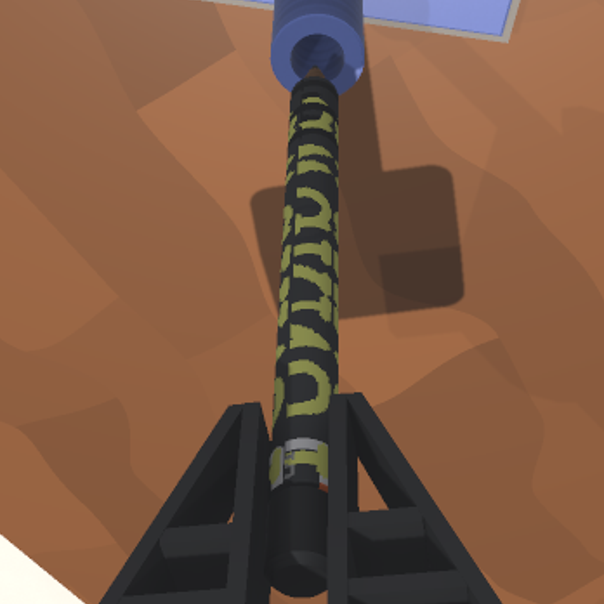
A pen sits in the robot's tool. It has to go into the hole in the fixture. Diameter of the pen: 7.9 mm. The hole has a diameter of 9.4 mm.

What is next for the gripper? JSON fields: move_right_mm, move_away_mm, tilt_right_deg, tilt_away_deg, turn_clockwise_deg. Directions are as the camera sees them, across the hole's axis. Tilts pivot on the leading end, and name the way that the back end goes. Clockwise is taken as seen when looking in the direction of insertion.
{"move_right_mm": 0.4, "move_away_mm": -0.8, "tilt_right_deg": 0, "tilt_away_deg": 0, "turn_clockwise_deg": 0}
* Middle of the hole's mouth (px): (317, 59)
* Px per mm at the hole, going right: 5.8
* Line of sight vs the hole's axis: 28°
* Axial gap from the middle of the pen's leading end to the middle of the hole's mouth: 1 mm
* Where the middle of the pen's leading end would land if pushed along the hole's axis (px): (315, 63)
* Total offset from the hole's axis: 1 mm
